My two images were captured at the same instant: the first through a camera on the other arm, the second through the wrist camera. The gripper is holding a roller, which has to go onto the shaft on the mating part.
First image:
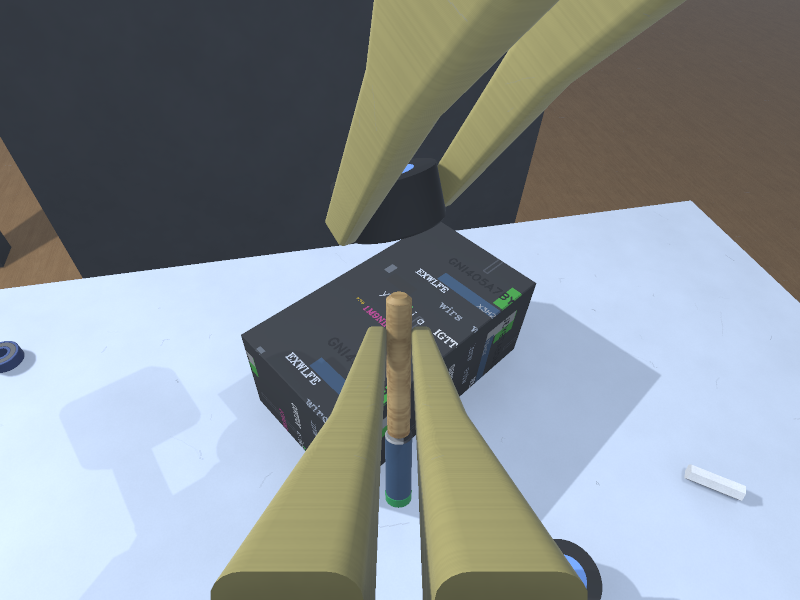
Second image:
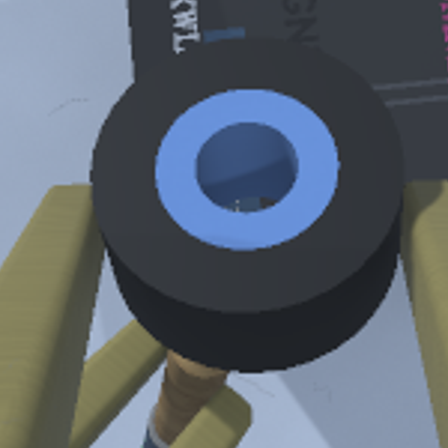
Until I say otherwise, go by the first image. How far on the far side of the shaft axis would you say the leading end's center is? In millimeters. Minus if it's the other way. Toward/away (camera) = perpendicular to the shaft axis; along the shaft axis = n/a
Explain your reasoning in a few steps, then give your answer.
The first image: leading end at [395, 225], shaft at [399, 295]
The second image: leading end at [255, 238], shaft at [205, 340]
Let g be the gap along the axis, d the offset away from the first image's camera, and s the offset to the right in the first image
s ≈ -1.2 mm
In the first image it looks 22.4 mm out along the axis: 0.89 g + 0.45 d = 22.4
In the second image it looks 12.7 mm out along the axis: 0.23 g + 0.9 d - 0.38 s = 12.7
Solving: g = 21.0 mm, d = 8.2 mm
So: 8.2
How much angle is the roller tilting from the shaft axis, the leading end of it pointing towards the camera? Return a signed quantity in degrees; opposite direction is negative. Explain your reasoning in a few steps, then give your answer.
If it were straight, the roller would be seen about 71° from end-on
It's seen about 74° from end-on
Its back end leans 74 - 71 = 3° farther from the camera, so its leading end points closer to the camera
So: 3
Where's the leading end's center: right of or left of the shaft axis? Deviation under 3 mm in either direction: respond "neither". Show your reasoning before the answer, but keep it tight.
Leading end at [395, 225], shaft at [399, 295]
Gap along the axis ≈ 20.9 mm
Pushed straight on, it lands at [395, 284]
Its miss has a component of 3.6 px left
Scale that way ≈ 3.01 px/mm
Offset = 3.6 / 3.01 = 1.2 mm
So: neither
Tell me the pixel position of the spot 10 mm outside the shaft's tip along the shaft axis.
[399, 267]
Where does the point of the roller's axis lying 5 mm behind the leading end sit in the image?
[391, 210]
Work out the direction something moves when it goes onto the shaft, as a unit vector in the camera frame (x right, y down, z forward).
[0.00, 0.89, 0.46]
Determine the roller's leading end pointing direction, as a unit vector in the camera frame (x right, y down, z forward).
[0.22, 0.88, 0.42]
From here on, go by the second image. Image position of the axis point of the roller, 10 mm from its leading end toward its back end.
[250, 197]
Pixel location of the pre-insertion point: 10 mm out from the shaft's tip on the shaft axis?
[211, 321]
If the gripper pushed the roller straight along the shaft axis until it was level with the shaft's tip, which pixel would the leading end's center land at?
[239, 286]
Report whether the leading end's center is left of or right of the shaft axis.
Right
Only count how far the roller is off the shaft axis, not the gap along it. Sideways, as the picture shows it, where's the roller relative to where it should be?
Too far right
